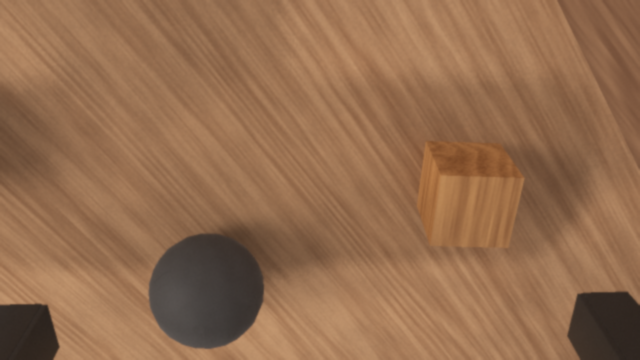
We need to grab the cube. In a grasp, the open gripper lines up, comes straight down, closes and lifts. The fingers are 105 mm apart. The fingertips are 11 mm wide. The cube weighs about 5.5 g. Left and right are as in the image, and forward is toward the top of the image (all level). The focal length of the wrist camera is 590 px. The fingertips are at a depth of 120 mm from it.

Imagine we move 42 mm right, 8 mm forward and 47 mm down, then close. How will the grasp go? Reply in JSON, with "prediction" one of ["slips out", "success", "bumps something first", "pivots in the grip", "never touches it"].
{"prediction": "success"}
